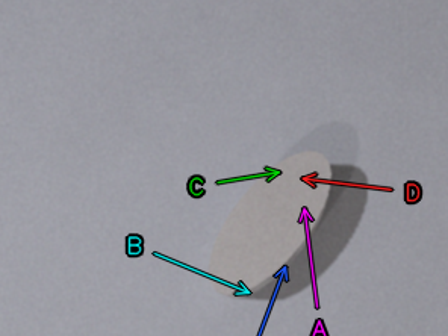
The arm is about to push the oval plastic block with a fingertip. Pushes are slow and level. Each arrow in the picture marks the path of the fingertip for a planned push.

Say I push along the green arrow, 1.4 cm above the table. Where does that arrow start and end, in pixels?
From [217, 182] to [278, 172]

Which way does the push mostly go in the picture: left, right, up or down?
right

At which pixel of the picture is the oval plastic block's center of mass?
[272, 224]

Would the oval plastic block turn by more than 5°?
Yes
